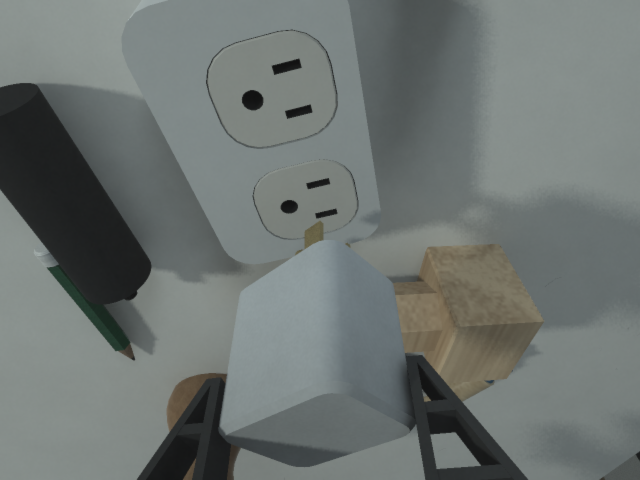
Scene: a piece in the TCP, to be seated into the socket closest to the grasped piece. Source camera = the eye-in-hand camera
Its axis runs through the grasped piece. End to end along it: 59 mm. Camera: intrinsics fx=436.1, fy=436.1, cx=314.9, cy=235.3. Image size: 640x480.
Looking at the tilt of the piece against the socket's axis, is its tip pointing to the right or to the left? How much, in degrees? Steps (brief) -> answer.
Tip at [315, 245]
50 mm back along its center line: [315, 396]
If it were straight, that would be at [336, 393]
The difference has a component of 20.9 px to the left
At about 4.26 px/mm, that's 20.9 / 4.26 = 4.9 mm
Its back end leans asin(4.9 / 50) = 6° that way, so its tip points to the right
Answer: Right, 6°
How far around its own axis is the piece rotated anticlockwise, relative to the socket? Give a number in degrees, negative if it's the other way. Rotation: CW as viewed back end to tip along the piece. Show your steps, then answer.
Across its tip, its midline runs from [297, 256] to [335, 232]
Matched to the socket, that would run from [290, 248] to [341, 241]
So it's rolled about 30° anticlockwise
Answer: 30
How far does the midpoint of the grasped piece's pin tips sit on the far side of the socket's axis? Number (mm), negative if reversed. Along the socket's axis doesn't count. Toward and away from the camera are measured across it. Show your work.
Tip at [315, 245], socket at [306, 202]
Gap along the axis ≈ 11.1 mm
Pushed straight in, it lands at [312, 222]
Its miss has a component of 19.9 px further from the camera
Scale that way ≈ 2.33 px/mm
Offset = 19.9 / 2.33 = 8.5 mm
Answer: 8.5
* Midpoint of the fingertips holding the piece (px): [315, 378]
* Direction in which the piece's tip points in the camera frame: [0.00, -0.70, 0.72]
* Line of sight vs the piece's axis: 45°
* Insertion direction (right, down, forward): [-0.10, -0.68, 0.73]
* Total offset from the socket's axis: 8.6 mm
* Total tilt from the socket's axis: 6°
